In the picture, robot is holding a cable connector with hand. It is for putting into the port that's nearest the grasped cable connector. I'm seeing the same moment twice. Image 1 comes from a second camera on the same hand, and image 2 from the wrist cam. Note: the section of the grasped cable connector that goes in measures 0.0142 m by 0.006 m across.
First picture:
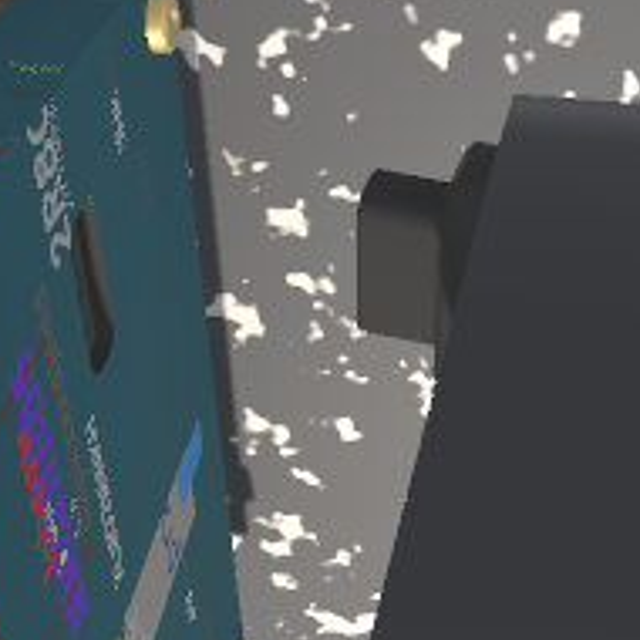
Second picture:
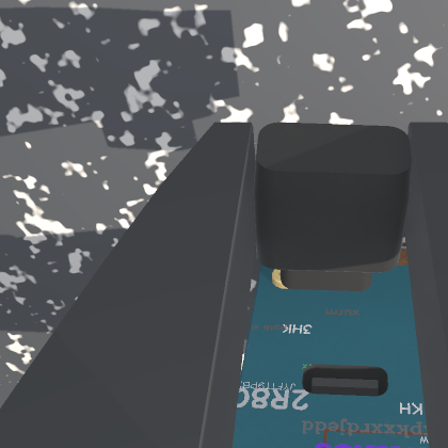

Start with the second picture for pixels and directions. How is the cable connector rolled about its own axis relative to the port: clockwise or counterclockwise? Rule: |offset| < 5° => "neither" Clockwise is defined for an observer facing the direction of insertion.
neither
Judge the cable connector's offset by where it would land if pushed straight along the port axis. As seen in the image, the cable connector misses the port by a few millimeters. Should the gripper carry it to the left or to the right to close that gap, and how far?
To the right, 3.2 mm
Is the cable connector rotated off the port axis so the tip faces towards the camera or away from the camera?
Away
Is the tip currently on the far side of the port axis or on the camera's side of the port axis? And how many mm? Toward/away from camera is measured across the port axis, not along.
Far side, 2.9 mm
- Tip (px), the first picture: [366, 251]
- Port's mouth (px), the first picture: [93, 289]
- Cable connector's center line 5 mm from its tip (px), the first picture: [426, 262]
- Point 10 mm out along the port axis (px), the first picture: [220, 296]
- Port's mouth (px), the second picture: [345, 379]
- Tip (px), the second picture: [326, 275]
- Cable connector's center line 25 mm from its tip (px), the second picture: [333, 161]
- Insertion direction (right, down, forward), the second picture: [0.00, 0.80, 0.60]
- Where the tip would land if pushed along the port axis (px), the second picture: [326, 366]
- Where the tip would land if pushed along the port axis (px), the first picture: [97, 236]
